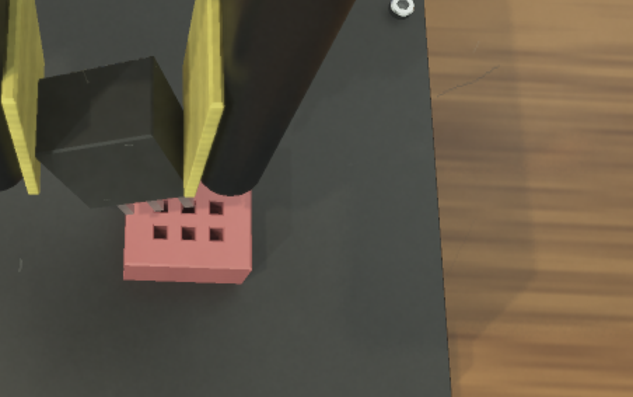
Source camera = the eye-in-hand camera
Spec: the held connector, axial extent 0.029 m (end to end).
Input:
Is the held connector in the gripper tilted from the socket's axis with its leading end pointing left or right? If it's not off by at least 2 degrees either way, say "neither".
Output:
Right
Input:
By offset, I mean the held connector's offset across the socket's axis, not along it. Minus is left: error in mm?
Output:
-6.2 mm
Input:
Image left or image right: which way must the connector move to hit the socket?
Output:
Image right
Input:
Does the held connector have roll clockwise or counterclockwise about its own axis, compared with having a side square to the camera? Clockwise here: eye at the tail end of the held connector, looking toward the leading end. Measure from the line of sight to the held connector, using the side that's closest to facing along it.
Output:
Clockwise
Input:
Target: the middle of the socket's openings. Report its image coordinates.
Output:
(189, 219)
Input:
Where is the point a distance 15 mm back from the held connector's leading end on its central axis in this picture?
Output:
(128, 152)
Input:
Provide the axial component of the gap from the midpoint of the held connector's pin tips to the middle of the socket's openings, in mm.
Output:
11.8
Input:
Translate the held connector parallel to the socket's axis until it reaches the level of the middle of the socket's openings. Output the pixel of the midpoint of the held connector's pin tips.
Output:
(154, 217)
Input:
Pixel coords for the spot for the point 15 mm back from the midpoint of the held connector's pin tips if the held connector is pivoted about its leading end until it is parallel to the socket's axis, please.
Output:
(166, 152)
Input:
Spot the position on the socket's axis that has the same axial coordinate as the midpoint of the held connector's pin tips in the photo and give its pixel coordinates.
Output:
(197, 194)
